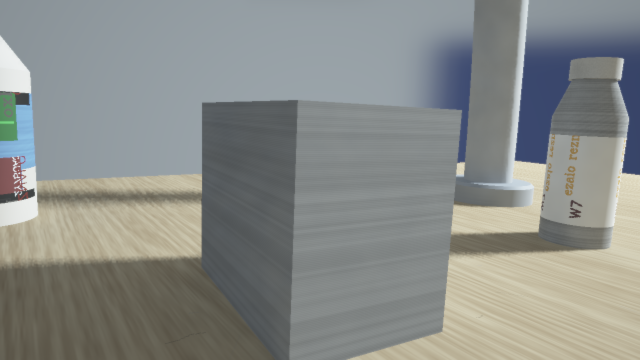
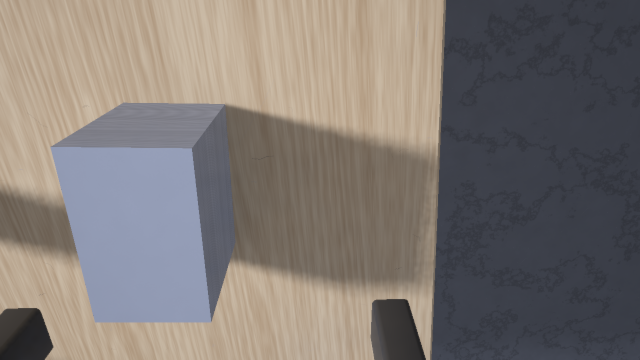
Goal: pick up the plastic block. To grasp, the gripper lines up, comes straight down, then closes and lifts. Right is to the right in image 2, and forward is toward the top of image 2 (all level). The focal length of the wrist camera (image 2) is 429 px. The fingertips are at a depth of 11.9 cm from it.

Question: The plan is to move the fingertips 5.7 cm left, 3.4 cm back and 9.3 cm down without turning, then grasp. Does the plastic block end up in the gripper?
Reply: No

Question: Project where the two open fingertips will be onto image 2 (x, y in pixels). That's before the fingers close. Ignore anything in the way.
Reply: [55, 248] and [232, 244]

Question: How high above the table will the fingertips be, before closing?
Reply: 8.8 cm
